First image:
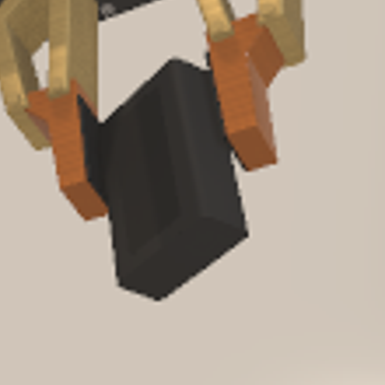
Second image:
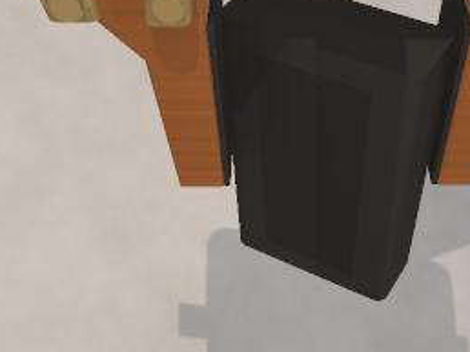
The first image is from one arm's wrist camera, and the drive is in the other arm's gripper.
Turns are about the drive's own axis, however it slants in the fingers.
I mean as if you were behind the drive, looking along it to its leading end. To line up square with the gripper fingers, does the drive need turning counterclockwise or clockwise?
Counterclockwise
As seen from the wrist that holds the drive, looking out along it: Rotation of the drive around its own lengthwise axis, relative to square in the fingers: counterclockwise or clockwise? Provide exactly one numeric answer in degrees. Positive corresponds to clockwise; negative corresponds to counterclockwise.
30
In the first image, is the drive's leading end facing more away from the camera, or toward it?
Toward
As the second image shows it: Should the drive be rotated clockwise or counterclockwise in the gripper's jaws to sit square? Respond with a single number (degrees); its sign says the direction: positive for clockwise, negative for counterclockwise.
-30
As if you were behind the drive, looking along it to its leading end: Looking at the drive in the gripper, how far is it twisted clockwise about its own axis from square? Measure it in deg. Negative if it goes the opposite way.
30
